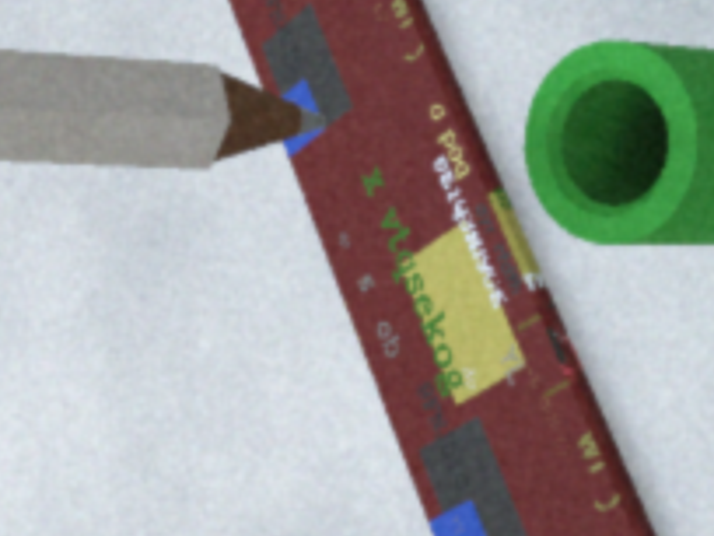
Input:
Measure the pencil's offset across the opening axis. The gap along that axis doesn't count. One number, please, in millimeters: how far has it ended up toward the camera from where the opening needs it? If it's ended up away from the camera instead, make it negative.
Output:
-15.8 mm
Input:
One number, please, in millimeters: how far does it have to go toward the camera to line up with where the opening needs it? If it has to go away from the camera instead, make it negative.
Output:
+15.8 mm
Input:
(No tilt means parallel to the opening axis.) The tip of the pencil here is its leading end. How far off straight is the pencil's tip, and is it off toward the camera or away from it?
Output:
10°, toward the camera
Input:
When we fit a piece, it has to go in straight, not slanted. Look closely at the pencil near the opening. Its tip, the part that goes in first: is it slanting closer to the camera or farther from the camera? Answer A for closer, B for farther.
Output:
A
